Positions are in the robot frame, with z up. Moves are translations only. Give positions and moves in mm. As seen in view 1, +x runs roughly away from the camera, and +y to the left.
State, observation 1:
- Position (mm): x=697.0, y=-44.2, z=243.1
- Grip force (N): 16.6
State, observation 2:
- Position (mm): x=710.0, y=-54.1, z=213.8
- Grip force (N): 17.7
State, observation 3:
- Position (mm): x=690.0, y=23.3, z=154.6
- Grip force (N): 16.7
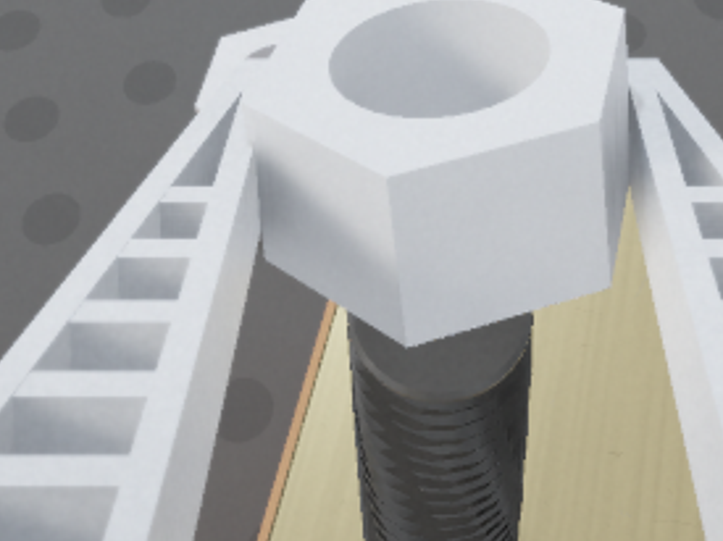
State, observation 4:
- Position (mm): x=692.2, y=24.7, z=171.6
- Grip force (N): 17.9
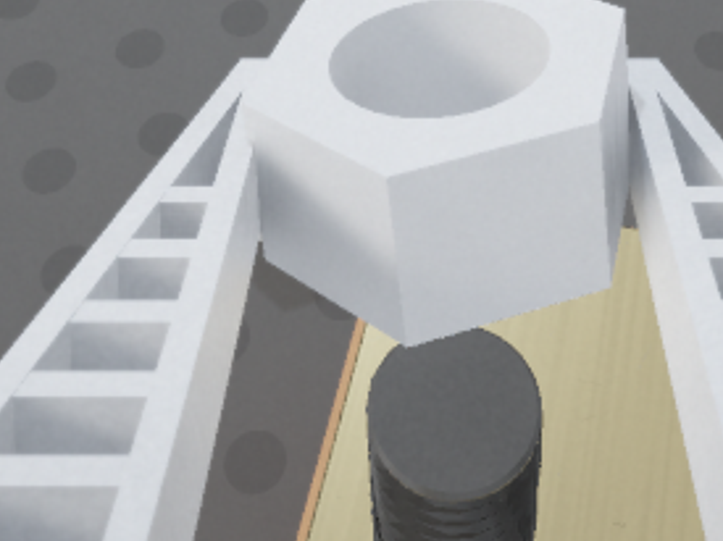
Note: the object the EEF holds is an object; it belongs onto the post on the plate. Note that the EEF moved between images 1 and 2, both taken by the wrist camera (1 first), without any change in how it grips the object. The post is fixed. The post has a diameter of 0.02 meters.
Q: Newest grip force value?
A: 17.9 N
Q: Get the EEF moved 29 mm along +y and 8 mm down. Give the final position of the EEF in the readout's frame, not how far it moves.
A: x=692.2, y=53.7, z=163.6
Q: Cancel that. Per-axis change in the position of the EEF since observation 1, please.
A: x=-4.8, y=68.9, z=-71.5
